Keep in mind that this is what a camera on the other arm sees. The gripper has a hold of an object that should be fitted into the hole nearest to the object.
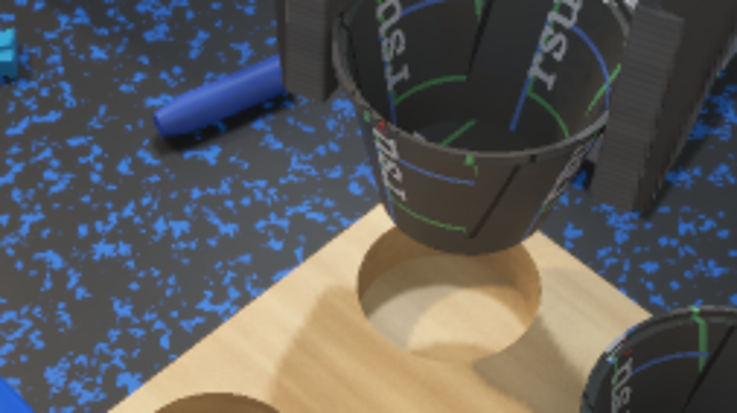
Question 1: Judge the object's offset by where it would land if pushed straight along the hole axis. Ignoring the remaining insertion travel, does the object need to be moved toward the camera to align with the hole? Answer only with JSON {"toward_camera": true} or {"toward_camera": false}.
{"toward_camera": true}
